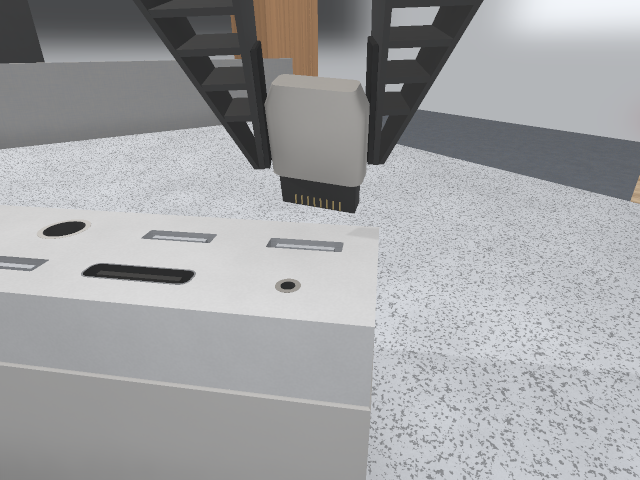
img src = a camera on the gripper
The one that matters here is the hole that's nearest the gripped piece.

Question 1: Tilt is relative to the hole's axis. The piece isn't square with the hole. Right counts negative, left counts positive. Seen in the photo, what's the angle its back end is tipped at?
2°
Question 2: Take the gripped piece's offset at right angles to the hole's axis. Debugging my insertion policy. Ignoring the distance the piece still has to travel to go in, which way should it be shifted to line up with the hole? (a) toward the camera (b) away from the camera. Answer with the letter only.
a
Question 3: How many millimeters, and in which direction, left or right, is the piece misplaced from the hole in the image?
5.4 mm, right
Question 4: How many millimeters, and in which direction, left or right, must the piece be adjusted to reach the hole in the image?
5.4 mm, left
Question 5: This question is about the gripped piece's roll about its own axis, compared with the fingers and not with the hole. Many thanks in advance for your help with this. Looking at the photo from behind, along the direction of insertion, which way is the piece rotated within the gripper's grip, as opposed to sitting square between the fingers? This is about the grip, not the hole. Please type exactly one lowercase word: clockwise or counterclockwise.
clockwise
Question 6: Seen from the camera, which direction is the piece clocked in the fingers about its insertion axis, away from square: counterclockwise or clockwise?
clockwise
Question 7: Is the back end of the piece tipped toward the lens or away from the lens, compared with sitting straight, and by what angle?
Toward the lens, 17°
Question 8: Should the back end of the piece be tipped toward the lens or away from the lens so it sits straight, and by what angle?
Away from the lens, 17°
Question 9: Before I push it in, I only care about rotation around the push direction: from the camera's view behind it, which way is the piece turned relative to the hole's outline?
Clockwise
